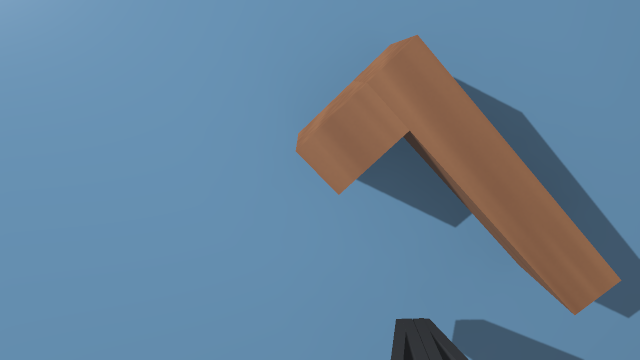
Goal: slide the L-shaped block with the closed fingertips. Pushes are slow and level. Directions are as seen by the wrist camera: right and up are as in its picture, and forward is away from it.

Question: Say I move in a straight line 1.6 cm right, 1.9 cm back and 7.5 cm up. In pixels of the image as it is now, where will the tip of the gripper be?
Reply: [492, 65]

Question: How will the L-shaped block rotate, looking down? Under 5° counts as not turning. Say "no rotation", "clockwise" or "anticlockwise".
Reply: anticlockwise
